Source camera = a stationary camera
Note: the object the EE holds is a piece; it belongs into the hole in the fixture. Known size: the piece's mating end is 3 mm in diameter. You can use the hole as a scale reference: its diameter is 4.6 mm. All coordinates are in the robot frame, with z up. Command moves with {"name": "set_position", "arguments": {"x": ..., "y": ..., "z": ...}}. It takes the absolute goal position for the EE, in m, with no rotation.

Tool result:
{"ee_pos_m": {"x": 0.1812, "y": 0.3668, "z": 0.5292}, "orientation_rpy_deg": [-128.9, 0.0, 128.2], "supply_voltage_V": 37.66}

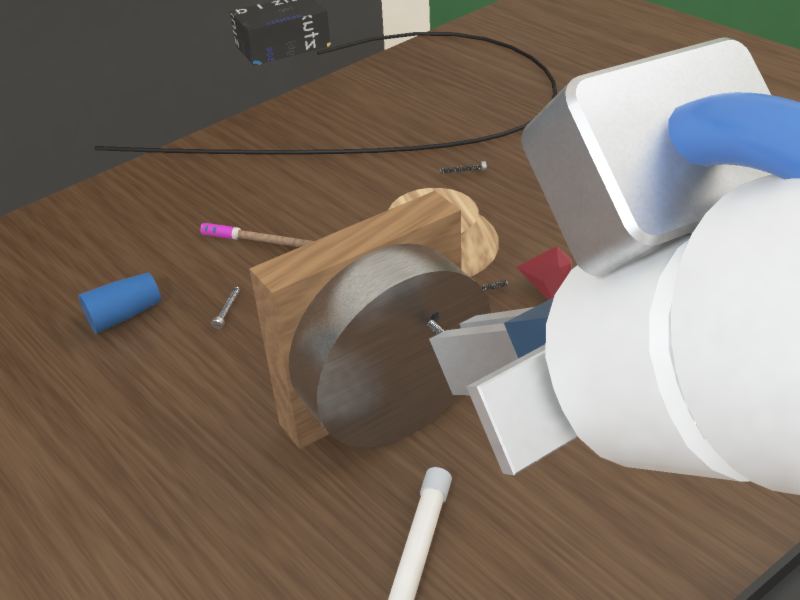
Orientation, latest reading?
[-128.9, 0.0, 128.2]
